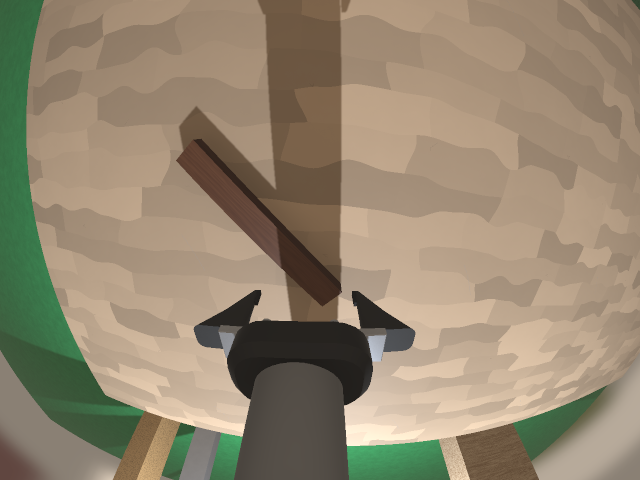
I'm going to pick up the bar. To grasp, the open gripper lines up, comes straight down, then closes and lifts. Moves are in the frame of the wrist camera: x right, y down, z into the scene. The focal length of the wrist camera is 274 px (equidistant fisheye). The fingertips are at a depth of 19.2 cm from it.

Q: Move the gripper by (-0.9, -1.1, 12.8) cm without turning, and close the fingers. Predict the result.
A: It swings in the fingers, since they grip too far from its center of mass.
